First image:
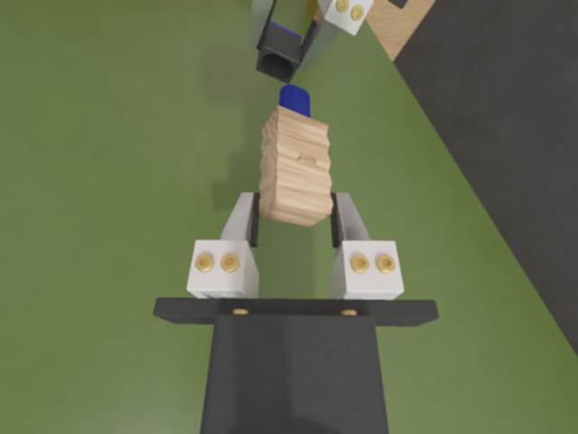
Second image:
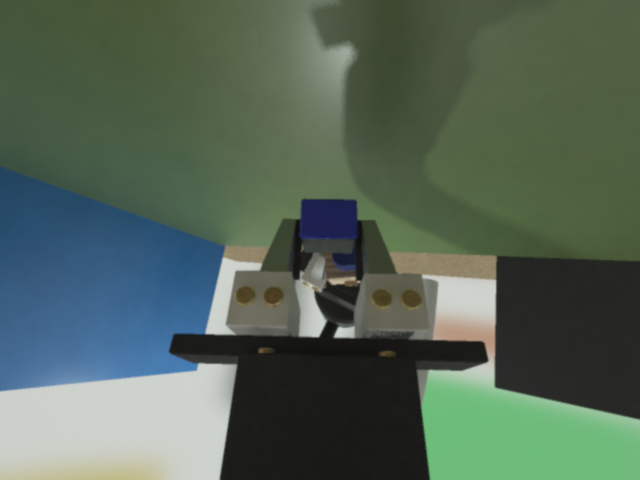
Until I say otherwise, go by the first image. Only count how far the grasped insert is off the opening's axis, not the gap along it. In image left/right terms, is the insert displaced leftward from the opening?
No

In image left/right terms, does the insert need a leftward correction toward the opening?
Yes

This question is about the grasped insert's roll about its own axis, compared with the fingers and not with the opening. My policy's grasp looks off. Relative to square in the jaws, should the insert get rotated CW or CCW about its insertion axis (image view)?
CCW

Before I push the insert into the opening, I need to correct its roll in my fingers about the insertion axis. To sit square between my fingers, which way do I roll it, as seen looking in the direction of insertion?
Counterclockwise

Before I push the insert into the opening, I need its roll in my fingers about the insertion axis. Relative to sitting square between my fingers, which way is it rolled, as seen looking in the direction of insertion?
Clockwise

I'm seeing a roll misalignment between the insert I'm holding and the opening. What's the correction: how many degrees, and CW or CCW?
5° CCW

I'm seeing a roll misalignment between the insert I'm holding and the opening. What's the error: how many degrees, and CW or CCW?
5° CW

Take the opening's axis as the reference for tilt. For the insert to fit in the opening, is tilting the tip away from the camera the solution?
Yes

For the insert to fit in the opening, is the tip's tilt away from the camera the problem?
No

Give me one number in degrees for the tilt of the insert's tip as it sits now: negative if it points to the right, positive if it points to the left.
+4°

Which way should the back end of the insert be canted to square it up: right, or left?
It should be canted left.
